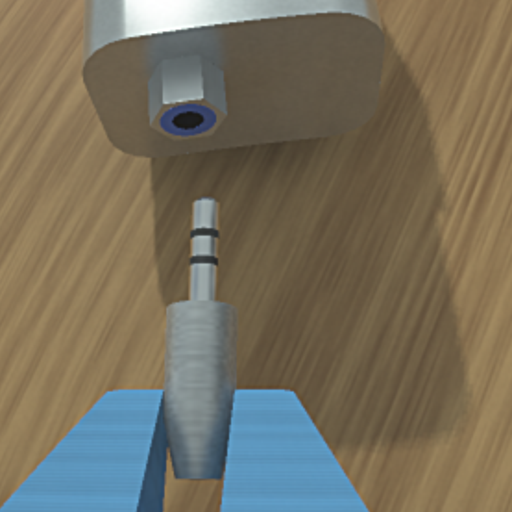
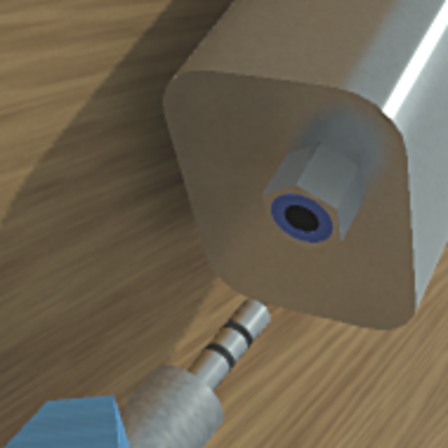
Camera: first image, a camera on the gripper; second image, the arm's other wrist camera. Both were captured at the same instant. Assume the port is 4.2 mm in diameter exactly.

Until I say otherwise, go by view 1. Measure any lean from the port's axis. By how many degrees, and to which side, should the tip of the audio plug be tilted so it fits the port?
7° to the left
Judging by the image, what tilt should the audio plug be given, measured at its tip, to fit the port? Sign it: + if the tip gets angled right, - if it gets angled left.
-7°
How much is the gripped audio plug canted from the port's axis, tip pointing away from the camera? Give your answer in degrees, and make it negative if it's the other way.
-6
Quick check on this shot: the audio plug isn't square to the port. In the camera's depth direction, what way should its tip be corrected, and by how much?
Away from the camera, 6°
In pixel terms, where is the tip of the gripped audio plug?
(206, 201)
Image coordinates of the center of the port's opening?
(188, 120)
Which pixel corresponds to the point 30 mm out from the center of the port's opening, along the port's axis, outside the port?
(204, 334)
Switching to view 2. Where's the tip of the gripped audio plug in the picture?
(258, 309)
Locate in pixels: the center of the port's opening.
(301, 218)
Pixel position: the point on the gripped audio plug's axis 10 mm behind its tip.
(208, 371)
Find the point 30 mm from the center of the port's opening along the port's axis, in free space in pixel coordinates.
(183, 431)
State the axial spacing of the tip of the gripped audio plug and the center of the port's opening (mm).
13
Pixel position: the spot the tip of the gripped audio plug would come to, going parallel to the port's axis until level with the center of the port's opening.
(303, 228)
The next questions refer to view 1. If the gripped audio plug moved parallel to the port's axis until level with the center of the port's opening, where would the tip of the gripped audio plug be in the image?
(200, 118)
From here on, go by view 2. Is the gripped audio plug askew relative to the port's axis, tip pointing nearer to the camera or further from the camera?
further
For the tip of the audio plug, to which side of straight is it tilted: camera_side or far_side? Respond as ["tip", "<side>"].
["tip", "far_side"]
